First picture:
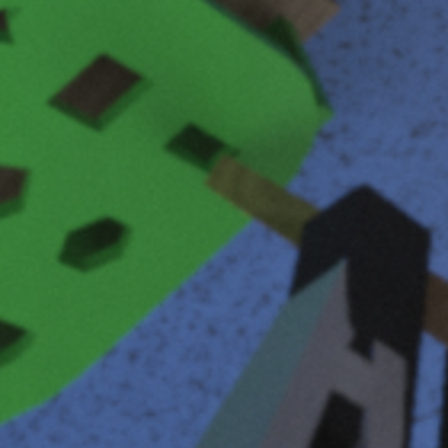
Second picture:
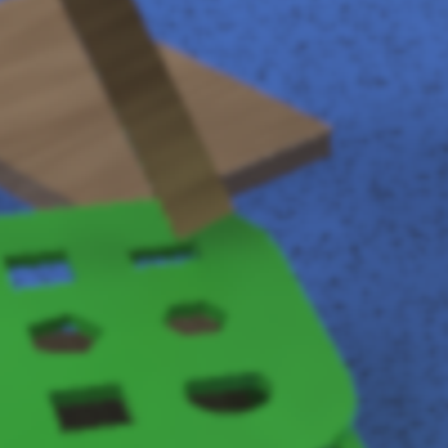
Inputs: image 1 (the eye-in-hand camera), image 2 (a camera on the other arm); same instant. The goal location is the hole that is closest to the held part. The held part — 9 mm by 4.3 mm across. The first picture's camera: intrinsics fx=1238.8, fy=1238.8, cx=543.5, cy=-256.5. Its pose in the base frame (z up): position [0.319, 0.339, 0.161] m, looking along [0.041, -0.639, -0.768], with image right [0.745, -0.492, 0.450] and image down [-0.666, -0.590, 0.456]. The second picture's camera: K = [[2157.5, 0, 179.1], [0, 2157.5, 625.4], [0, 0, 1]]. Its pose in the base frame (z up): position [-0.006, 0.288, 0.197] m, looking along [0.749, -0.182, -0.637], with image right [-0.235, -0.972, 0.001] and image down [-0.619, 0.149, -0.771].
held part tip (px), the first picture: (239, 187)
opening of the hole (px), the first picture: (201, 150)
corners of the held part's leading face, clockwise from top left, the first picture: (223, 154), (275, 191), (255, 220), (202, 183)
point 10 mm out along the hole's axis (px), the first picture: (220, 207)
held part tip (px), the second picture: (205, 224)
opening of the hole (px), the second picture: (164, 253)
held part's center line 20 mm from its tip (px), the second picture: (142, 94)
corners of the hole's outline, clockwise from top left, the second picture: (128, 249), (192, 241), (200, 257), (135, 265)
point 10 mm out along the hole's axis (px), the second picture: (164, 190)
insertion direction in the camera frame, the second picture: [0.00, 0.77, 0.64]
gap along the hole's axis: 4 mm
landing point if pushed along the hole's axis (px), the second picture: (204, 248)
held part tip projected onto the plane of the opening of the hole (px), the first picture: (232, 166)
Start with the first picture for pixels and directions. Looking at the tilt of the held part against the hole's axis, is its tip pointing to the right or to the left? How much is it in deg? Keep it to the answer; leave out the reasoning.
12 deg left
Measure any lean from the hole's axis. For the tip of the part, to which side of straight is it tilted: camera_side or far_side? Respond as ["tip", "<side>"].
["tip", "far_side"]
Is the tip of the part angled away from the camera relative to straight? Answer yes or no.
yes
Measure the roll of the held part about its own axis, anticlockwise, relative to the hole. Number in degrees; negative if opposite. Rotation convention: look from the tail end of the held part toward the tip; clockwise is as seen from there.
0
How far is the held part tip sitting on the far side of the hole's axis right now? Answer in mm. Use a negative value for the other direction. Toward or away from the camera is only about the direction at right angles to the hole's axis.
5
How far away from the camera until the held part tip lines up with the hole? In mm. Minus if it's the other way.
-5
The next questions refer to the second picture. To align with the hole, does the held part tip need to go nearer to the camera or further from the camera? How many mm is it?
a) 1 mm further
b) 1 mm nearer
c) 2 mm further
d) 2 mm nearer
d
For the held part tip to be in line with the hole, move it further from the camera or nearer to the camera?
nearer
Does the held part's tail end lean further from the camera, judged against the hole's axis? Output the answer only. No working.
yes
